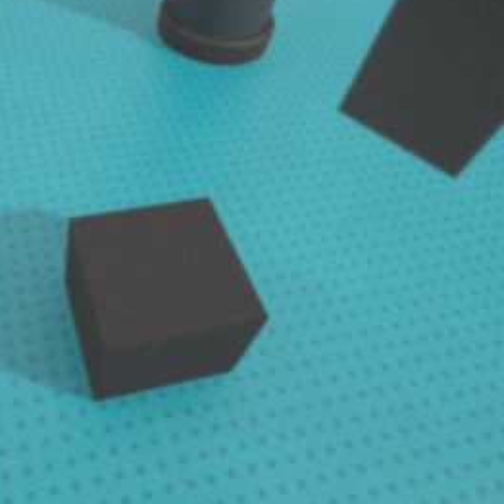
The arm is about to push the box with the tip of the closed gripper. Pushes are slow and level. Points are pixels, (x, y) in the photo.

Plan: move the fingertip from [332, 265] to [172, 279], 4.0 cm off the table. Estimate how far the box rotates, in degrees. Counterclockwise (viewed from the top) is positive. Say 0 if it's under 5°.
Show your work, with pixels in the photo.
In the photo, it goes mostly left.
The center of mass is at [152, 297]. Projected to the push's height, it's at [157, 282].
The push's line passes through the center of mass.
Pushing left, through the center of mass, slides it with almost no turn.
Answer: 0
